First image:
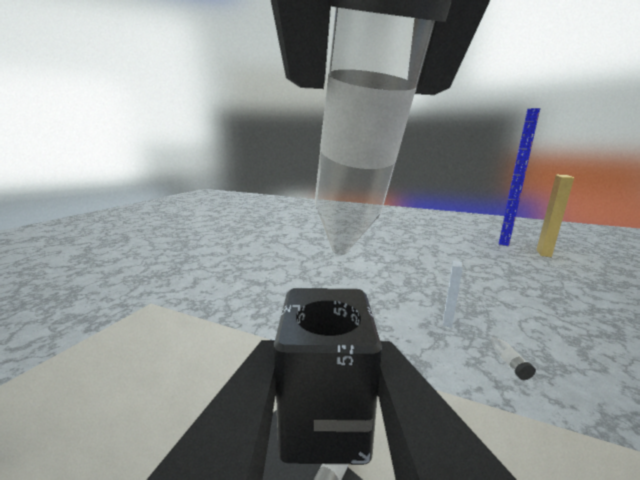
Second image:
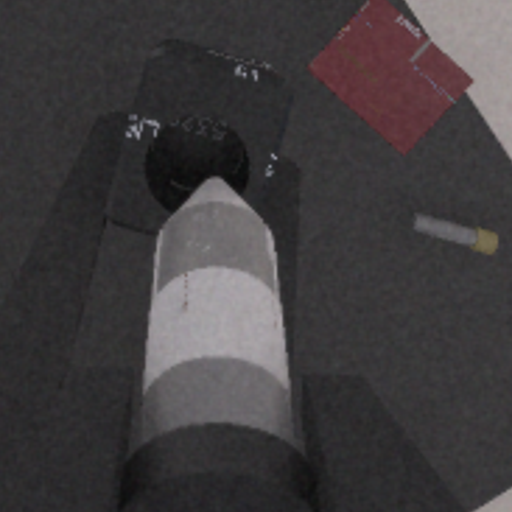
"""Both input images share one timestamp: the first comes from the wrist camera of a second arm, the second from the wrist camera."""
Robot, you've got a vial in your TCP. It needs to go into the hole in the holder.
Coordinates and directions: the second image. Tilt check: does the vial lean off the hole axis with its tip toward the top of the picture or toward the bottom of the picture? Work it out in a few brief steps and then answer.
Tip at (215, 188)
50 mm back along its center line: (216, 419)
If it were straight, that would be at (219, 280)
The difference has a component of 151.1 px toward the bottom of the picture
At about 7.98 px/mm, that's 151.1 / 7.98 = 18.9 mm
Its back end leans asin(18.9 / 50) = 22° that way, so its tip points toward the top of the picture
Answer: up

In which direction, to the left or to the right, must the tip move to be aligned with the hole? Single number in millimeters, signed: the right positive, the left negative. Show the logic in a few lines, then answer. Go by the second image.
Tip at (215, 188), hole at (197, 167)
Gap along the axis ≈ 22.9 mm
Pushed straight in, it lands at (213, 164)
Its miss has a component of 16.6 px to the right
Scale that way ≈ 4.84 px/mm
Offset = 16.6 / 4.84 = 3.4 mm
Answer: -3.4

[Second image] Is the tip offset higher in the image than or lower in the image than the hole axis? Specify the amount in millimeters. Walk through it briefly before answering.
Tip at (215, 188), hole at (197, 167)
Gap along the axis ≈ 22.9 mm
Pushed straight in, it lands at (213, 164)
Its miss has a component of 3.3 px toward the top of the picture
Scale that way ≈ 4.79 px/mm
Offset = 3.3 / 4.79 = 0.7 mm
Answer: higher, 0.7 mm

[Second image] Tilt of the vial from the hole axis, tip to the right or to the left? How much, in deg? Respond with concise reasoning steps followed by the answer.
Tip at (215, 188)
50 mm back along its center line: (216, 419)
If it were straight, that would be at (219, 280)
The difference has a component of 2.2 px to the left
At about 8.17 px/mm, that's 2.2 / 8.17 = 0.3 mm
Its back end leans asin(0.3 / 50) = 0° that way
Answer: 0°
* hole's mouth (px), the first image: (328, 316)
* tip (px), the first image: (339, 250)
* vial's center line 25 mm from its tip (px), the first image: (353, 179)
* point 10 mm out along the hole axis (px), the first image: (328, 289)
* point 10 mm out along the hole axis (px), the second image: (196, 177)
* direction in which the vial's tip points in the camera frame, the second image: [0.01, -0.44, 0.90]
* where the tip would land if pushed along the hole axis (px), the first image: (337, 313)

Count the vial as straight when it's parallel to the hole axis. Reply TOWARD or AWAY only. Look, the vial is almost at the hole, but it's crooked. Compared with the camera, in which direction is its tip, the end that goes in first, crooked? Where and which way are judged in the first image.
AWAY

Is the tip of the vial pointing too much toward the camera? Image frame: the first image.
No
